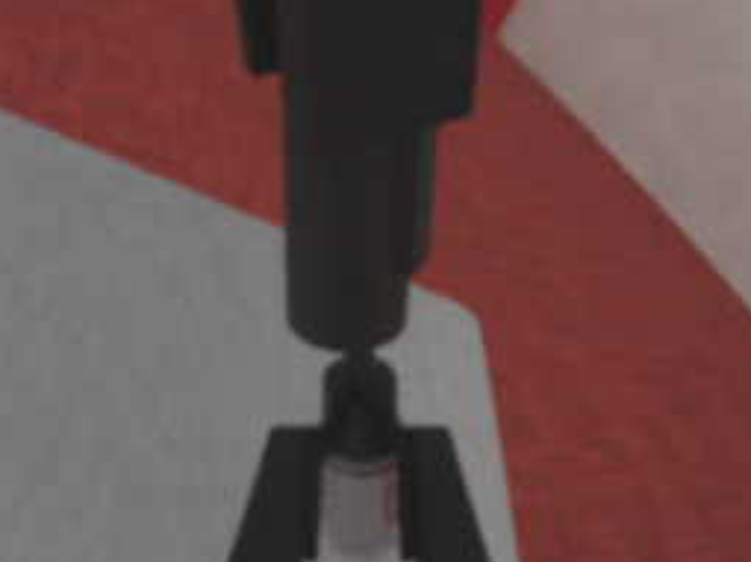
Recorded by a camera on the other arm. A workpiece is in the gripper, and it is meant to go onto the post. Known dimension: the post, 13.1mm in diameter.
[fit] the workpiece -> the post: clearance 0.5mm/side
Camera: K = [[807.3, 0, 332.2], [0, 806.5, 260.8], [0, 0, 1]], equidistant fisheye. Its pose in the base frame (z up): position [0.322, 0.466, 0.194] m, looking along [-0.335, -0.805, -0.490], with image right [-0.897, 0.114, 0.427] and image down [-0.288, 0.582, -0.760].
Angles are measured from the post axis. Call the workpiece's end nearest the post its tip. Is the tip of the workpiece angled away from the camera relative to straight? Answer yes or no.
no
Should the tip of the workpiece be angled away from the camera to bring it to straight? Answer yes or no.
yes
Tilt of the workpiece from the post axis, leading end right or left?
Left
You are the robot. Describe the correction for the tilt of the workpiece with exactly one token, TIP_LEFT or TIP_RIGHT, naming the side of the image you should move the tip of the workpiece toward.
TIP_RIGHT
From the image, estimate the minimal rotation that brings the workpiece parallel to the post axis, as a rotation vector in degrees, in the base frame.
[-4, 3, 2]
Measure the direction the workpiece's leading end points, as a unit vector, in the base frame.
[-0.41, 0.08, -0.91]
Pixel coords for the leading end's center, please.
[346, 317]
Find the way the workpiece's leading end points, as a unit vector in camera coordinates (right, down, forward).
[-0.01, 0.86, 0.52]
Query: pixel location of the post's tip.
[359, 339]
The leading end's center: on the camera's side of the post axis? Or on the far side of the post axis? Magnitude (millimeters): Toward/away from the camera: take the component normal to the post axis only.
Camera's side, 1 mm
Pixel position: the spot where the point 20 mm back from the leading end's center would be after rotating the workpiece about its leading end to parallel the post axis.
[343, 200]
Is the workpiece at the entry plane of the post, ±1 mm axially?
No
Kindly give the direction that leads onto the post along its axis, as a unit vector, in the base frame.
[-0.46, 0.00, -0.89]
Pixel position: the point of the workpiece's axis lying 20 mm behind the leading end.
[349, 194]
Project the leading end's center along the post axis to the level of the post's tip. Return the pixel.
[347, 343]
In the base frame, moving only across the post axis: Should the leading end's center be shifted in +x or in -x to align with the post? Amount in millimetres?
-x, 2 mm
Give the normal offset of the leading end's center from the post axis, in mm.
2 mm
